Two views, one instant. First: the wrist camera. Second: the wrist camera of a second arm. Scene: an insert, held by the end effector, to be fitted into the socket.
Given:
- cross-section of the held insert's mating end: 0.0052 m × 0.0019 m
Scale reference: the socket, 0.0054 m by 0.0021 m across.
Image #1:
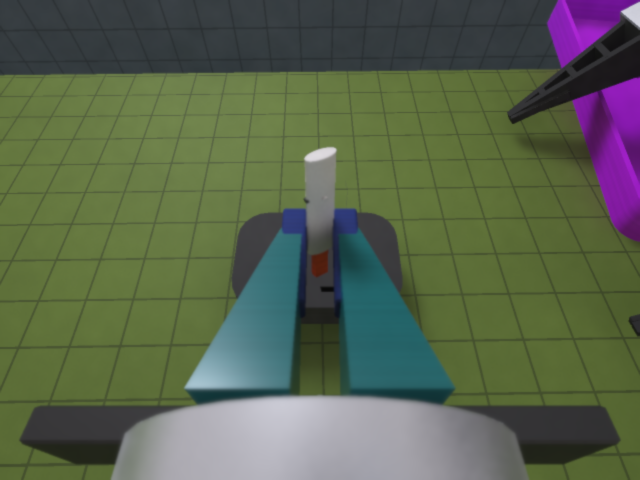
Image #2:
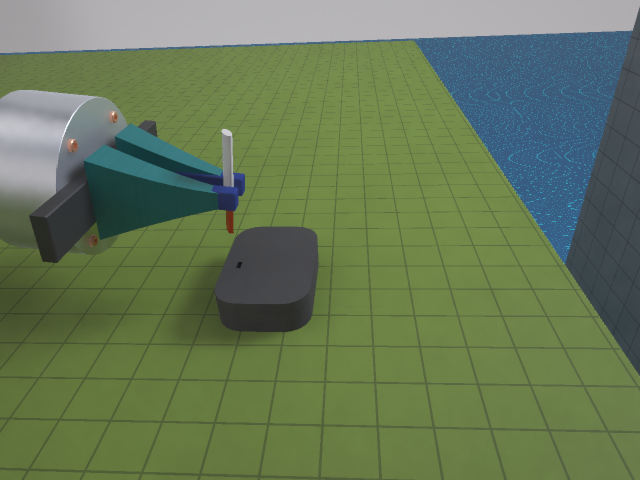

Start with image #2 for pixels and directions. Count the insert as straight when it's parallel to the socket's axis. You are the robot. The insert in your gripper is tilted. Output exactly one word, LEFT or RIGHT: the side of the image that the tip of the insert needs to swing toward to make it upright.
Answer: RIGHT
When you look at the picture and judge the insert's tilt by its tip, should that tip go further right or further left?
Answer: The tip should go further right.
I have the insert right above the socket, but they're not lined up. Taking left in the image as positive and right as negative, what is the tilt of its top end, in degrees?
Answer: -7°
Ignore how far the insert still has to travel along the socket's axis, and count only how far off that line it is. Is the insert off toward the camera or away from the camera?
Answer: away from the camera
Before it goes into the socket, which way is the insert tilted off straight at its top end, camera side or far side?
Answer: Camera side
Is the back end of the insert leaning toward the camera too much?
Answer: Yes
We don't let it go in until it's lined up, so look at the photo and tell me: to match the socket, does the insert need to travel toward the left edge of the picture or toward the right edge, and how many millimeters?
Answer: Toward the right edge, 1.6 mm
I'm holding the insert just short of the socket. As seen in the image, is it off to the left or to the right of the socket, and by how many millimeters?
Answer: To the left, 1.6 mm
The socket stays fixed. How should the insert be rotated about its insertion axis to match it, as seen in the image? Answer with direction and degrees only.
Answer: clockwise 31 degrees
